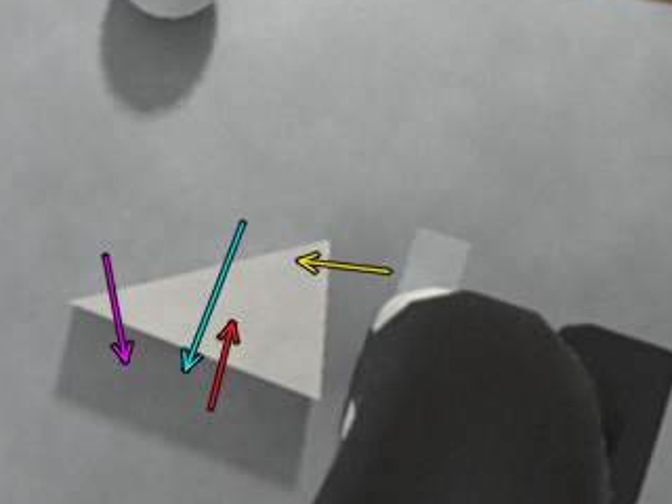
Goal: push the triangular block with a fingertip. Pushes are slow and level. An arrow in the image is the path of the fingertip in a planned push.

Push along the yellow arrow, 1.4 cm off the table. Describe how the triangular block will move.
It slides, and turns counterclockwise by about 15° (seen from above).
